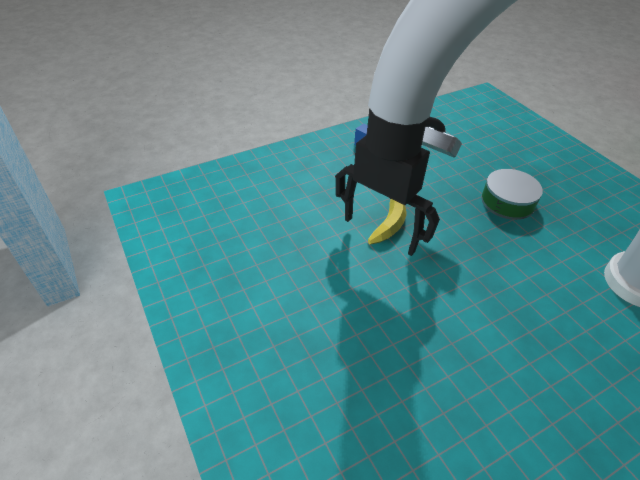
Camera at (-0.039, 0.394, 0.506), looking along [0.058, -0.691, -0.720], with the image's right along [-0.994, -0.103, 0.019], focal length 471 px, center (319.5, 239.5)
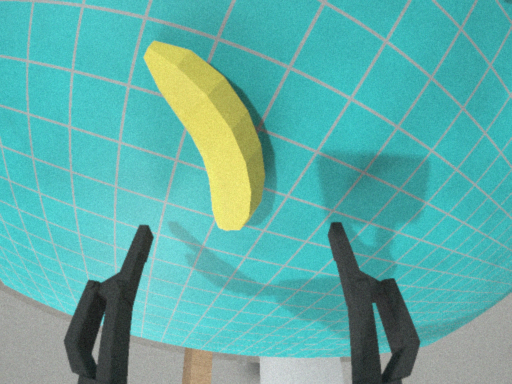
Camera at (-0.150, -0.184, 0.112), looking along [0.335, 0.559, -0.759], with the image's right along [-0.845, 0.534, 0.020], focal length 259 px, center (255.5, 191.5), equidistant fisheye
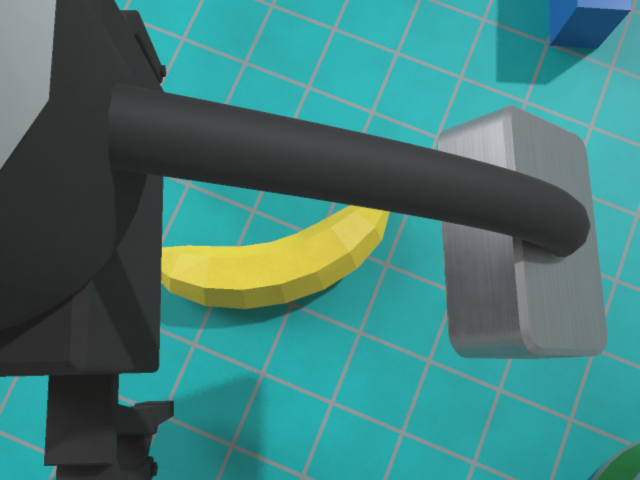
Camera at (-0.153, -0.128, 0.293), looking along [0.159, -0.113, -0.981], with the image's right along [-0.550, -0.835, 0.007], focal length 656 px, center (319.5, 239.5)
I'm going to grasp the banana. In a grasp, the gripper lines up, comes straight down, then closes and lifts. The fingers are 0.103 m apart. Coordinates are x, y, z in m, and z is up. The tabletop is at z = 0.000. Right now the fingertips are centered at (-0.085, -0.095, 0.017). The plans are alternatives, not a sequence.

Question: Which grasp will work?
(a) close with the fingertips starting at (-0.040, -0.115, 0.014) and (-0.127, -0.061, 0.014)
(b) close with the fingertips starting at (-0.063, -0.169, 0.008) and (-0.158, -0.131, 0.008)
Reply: (b)

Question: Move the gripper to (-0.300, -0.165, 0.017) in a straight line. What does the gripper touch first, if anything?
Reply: The banana
